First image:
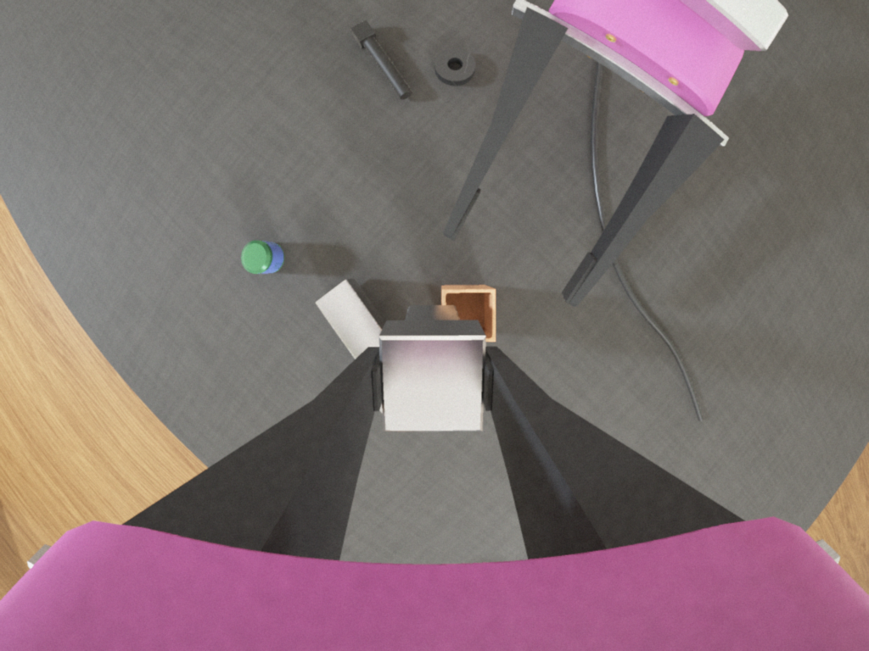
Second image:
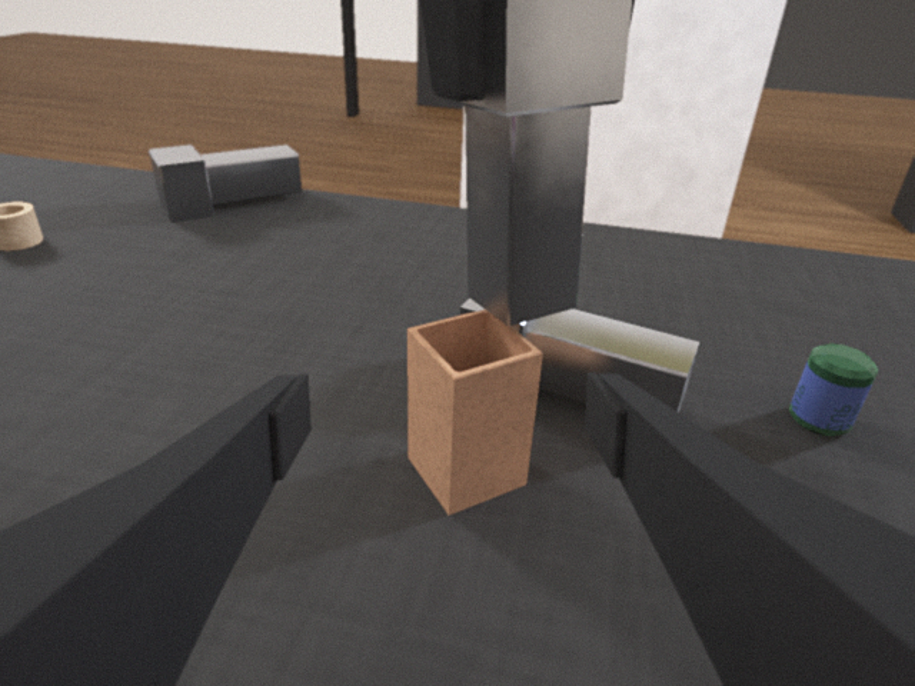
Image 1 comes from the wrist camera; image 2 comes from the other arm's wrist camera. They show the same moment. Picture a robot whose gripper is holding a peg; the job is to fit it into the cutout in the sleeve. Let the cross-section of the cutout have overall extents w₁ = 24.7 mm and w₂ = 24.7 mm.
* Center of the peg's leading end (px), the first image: (432, 328)
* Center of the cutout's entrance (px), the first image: (469, 315)
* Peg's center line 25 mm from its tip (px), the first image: (432, 341)
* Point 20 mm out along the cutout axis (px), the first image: (472, 320)
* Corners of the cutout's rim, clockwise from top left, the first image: (445, 292), (492, 292), (492, 338), (446, 339)
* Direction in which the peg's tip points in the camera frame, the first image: [-0.01, -0.23, 0.97]
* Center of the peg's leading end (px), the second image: (521, 301)
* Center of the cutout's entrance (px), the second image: (473, 339)
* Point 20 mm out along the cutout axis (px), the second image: (477, 276)
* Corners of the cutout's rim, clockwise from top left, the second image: (415, 329), (488, 311), (534, 350), (456, 373)
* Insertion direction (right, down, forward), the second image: [-0.03, 0.84, 0.54]
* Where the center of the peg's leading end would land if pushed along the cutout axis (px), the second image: (519, 315)
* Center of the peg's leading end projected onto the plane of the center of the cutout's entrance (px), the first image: (432, 326)
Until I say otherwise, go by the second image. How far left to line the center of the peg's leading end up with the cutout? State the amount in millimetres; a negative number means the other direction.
12.9
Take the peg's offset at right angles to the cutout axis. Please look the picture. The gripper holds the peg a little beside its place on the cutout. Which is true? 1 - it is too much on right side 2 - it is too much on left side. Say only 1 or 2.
1
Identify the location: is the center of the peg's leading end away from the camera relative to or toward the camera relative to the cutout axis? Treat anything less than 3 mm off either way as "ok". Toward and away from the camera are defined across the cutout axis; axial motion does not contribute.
Away
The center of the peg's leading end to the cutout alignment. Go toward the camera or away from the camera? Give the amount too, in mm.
Toward, 15.7 mm
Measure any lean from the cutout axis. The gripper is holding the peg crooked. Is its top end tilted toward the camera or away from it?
away
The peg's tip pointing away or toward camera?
toward
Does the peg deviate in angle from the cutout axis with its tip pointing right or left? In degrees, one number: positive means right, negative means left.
4
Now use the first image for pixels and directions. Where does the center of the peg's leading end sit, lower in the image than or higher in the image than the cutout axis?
Lower
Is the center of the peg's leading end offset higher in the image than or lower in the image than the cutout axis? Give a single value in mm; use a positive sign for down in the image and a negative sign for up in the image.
5.9
